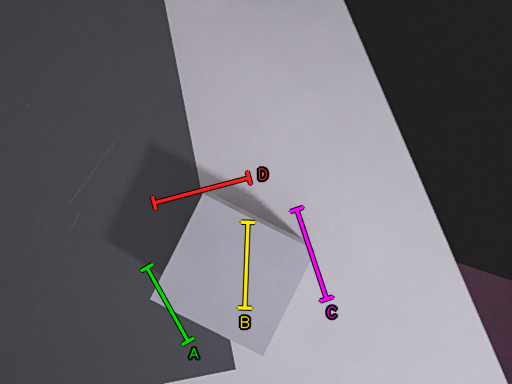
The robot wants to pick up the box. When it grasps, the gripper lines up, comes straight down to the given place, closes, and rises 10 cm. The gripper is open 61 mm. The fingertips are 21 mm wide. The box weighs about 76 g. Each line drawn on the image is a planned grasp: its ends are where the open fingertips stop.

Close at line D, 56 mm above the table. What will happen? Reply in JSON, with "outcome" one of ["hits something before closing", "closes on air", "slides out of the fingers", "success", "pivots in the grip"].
{"outcome": "closes on air"}
